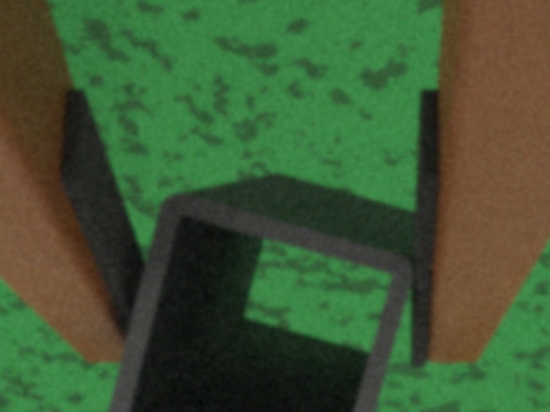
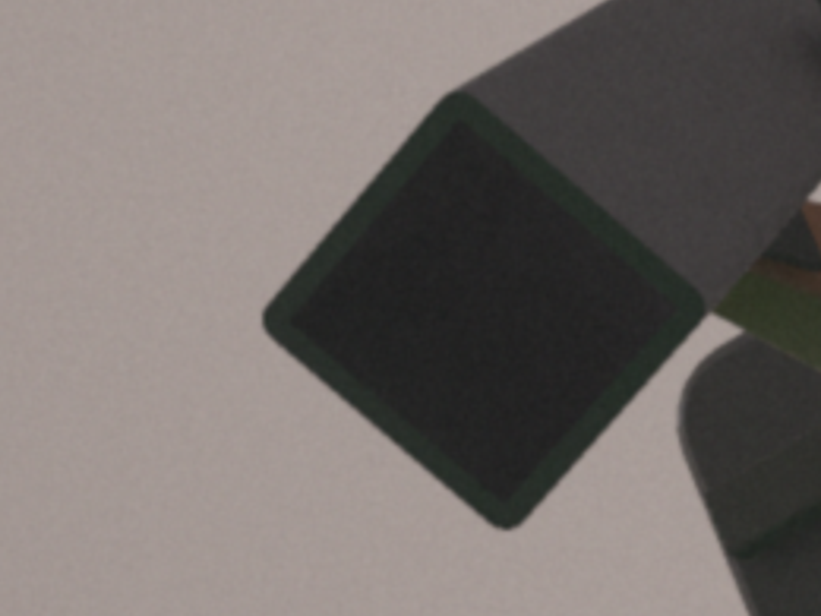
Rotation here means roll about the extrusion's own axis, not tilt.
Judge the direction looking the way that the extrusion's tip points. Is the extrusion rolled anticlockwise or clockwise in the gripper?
clockwise
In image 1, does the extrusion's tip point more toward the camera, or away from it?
away
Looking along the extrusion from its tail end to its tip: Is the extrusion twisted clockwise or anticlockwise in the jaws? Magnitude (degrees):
clockwise, 16 degrees
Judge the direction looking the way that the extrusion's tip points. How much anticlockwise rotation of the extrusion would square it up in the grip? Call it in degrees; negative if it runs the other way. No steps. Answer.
16
